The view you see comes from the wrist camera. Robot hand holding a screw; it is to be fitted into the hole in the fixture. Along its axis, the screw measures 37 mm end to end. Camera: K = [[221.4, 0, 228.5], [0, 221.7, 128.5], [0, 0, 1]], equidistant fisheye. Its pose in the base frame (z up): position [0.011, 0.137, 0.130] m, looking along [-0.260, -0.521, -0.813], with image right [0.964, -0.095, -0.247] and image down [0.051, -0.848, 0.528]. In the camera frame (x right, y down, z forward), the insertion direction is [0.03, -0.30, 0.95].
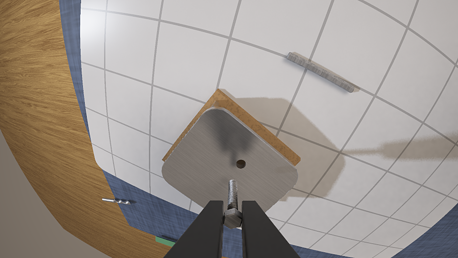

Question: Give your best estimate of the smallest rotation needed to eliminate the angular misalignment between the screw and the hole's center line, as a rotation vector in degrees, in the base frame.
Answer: [4, -1, -1]
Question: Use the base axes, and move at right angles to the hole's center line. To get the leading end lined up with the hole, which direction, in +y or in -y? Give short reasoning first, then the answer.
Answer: Move right ≈ 4.7 mm, along [0.97, -0.07, -0.22]
Move away from the camera ≈ -5.9 mm, along [-0.02, -0.97, 0.26]
y: 4.7 × -0.07 + -5.9 × -0.97 = 5.4 mm
Answer: +y
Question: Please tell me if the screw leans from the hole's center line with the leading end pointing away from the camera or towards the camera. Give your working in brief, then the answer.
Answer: Leading end at [232, 182]
30 mm back along its center line: [232, 213]
If it were straight, that would be at [231, 216]
The difference has a component of 3.6 px towards the camera
At about 1.69 px/mm, that's 3.6 / 1.69 = 2.1 mm
Its rear end leans asin(2.1 / 30) = 4° that way, so its leading end points away from the camera
Answer: Away
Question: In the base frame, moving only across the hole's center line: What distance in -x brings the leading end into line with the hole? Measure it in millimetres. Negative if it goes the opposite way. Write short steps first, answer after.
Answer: Move right ≈ 4.7 mm, along [0.97, -0.07, -0.22]
Move away from the camera ≈ -5.9 mm, along [-0.02, -0.97, 0.26]
x: 4.7 × 0.97 + -5.9 × -0.02 = 4.7 mm
Answer: -4.7
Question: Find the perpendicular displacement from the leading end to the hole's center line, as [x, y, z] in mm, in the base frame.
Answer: [4.6, 5.4, -2.5]
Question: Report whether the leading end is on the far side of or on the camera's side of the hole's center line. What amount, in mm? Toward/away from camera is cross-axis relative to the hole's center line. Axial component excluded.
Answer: 5.9 mm to the far side
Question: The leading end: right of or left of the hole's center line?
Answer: Left
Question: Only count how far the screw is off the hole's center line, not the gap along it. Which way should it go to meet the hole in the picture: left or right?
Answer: Right
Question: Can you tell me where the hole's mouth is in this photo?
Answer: [240, 164]
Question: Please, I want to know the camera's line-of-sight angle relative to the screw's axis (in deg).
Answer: 27
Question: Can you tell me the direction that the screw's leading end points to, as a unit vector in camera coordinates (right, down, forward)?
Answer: [0.02, -0.23, 0.97]
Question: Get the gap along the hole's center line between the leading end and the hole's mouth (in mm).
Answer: 12.0
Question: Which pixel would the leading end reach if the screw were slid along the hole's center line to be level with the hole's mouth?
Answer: [233, 172]
